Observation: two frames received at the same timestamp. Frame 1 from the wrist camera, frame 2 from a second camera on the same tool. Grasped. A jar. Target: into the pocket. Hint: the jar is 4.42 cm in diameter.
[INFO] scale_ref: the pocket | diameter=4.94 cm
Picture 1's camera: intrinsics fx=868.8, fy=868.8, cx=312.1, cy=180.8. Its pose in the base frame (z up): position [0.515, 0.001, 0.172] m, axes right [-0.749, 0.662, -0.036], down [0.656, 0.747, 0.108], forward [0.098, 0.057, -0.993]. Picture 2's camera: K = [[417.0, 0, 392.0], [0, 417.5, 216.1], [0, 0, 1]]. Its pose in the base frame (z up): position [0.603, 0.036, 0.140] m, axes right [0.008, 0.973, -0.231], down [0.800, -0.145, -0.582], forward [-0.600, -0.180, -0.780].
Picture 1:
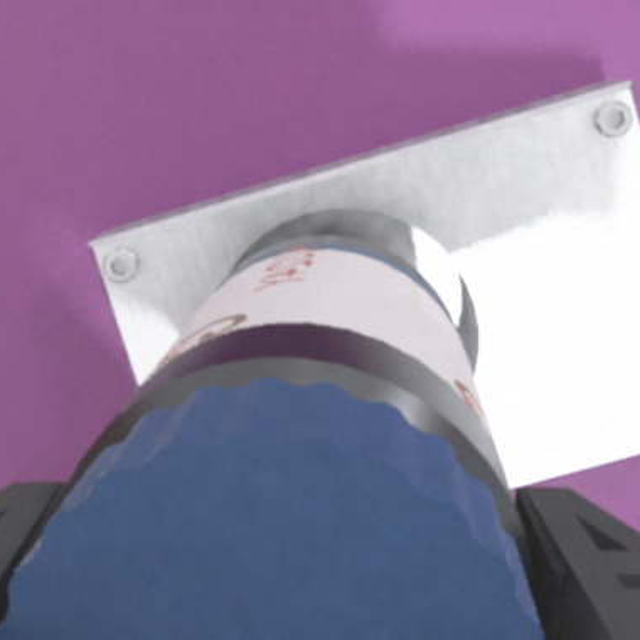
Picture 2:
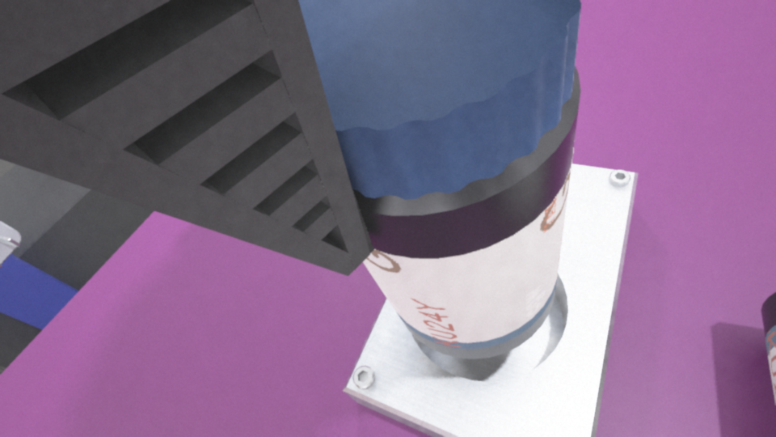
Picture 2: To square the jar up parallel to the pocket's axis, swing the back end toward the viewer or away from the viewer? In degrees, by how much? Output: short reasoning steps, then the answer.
Leading end at (470,280)
50 mm back along its center line: (441,162)
If it were straight, that would be at (448,156)
The difference has a component of 5.3 px toward the viewer
At about 3.9 px/mm, that's 5.3 / 3.9 = 1.4 mm
Its back end leans asin(1.4 / 50) = 2° that way, so its leading end points away from the viewer
Final answer: Away, 2 degrees
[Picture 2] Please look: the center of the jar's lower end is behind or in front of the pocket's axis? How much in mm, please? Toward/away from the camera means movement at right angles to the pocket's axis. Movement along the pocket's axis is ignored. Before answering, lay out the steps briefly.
Picture 2: leading end at (470,280), pocket at (482,299)
Picture 1: leading end at (327,365), pocket at (344,341)
Let g be the gap along the axis, d the offset away from picture 2's camera, and s the offset to the right in picture 2
s ≈ -2.6 mm
In picture 2 it looks 5.4 mm out along the axis: 0.42 g + 0.91 d + 0.02 s = 5.4
In picture 1 it looks 3.9 mm out along the axis: 0.29 g - 0.64 d + 0.71 s = 3.9
Solving: g = 16.4 mm, d = -1.6 mm
Final answer: In front, 1.6 mm
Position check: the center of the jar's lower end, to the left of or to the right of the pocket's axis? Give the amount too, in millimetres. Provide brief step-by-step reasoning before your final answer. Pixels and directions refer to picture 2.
Leading end at (470,280), pocket at (482,299)
Gap along the axis ≈ 16.4 mm
Pushed straight in, it lands at (475,305)
Its miss has a component of 8.4 px to the left
Scale that way ≈ 3.27 px/mm
Offset = 8.4 / 3.27 = 2.6 mm
Final answer: Left, 2.6 mm
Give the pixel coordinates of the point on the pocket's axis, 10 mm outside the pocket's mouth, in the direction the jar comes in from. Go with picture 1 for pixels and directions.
(344,358)
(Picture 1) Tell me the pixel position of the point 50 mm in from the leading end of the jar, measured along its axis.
(300,513)
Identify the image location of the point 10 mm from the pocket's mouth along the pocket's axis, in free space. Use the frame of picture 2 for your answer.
(480,284)
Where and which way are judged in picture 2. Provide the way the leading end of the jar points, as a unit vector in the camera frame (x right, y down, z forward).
[0.26, 0.56, 0.79]
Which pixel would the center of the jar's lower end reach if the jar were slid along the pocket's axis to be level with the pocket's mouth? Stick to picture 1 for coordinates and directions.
(328,337)
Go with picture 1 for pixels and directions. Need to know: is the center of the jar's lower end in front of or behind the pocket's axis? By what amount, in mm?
In front, 0.8 mm
